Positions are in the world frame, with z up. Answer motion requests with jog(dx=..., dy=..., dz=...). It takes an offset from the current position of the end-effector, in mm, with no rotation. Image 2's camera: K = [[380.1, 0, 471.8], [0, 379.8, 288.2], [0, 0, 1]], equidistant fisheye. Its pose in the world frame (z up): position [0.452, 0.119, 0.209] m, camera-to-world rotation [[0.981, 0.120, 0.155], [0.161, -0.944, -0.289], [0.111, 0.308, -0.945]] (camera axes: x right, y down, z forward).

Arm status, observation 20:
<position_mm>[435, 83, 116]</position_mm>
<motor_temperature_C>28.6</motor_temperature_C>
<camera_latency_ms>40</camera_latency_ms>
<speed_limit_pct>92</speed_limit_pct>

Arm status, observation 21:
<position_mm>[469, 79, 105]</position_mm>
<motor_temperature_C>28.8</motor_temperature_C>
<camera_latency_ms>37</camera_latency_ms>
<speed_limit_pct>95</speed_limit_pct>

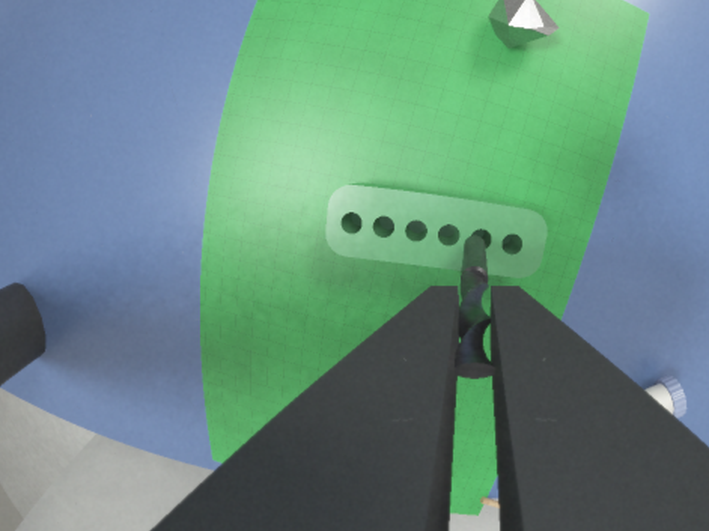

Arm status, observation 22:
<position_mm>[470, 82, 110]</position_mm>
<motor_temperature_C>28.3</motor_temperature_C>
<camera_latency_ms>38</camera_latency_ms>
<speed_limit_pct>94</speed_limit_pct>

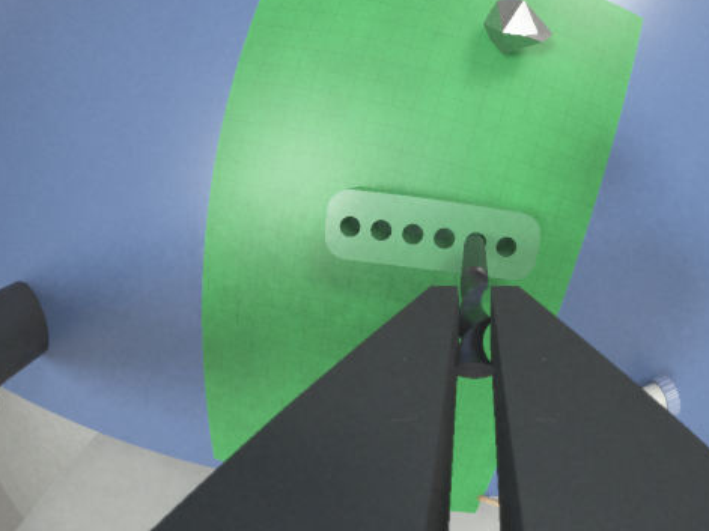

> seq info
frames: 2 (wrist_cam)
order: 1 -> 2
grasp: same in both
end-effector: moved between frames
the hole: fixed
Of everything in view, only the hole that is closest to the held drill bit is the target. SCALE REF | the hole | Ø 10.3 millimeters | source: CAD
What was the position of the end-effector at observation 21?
[469, 79, 105]

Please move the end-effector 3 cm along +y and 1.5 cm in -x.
jog(dx=-15, dy=30, dz=0)

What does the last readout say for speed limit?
94%
